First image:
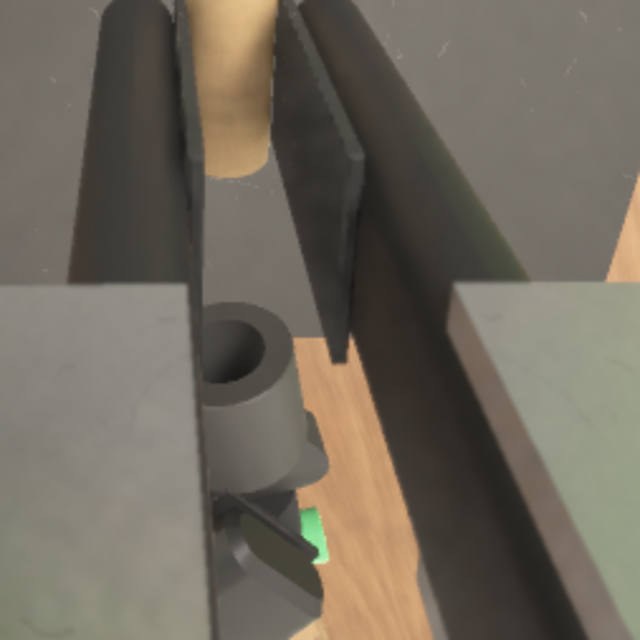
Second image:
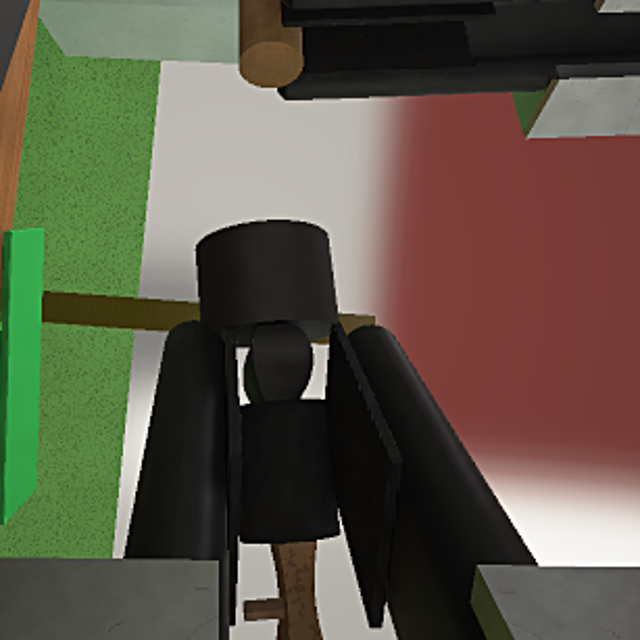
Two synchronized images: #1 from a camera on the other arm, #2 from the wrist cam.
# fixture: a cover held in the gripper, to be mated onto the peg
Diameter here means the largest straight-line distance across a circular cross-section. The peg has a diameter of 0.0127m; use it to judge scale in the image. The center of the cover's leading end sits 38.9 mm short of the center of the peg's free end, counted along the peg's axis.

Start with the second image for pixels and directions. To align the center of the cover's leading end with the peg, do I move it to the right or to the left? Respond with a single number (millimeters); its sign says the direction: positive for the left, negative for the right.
-2.0
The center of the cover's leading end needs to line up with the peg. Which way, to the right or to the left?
right
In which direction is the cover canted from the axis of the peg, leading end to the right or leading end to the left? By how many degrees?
5° left
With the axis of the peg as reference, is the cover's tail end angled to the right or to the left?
right
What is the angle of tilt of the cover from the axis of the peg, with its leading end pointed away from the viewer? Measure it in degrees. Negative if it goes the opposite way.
-11
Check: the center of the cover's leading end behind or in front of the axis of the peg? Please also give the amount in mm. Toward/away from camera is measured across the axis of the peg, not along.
1.2 mm behind
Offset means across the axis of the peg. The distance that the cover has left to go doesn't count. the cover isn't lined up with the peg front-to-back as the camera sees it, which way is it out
back, away from the camera
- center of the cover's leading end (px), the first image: (223, 350)
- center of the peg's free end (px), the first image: (224, 150)
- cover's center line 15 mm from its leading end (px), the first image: (237, 425)
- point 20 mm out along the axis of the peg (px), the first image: (219, 263)
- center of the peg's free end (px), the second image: (270, 65)
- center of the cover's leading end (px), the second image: (261, 243)
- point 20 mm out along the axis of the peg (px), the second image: (272, 149)
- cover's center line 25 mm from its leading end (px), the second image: (275, 389)
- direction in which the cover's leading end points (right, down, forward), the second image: [-0.08, -0.96, 0.28]
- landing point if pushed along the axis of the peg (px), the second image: (260, 70)
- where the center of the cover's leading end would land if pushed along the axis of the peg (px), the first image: (231, 142)
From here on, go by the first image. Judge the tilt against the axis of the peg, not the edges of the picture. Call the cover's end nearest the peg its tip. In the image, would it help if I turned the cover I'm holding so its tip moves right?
Yes
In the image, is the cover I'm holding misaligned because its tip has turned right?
No
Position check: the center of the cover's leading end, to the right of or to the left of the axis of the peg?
right
